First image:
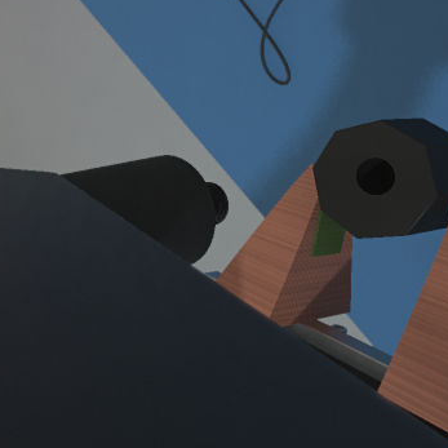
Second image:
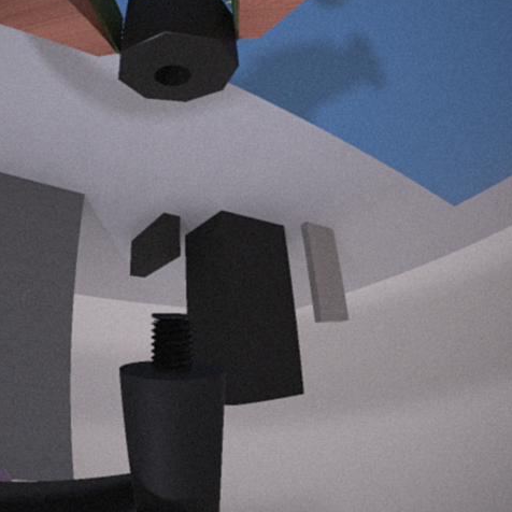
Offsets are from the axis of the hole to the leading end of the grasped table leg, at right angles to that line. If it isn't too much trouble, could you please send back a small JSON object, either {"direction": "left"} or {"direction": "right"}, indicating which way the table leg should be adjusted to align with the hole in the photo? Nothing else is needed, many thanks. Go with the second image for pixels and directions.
{"direction": "right"}

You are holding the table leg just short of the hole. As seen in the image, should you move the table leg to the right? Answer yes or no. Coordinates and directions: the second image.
Yes

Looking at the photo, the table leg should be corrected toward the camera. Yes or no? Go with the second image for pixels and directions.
No

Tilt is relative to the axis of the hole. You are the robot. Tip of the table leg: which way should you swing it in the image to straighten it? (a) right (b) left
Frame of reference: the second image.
b

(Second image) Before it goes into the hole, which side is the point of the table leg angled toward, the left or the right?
It's angled toward the right.

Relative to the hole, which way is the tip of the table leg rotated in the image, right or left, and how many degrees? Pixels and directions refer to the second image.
Right, 3 degrees
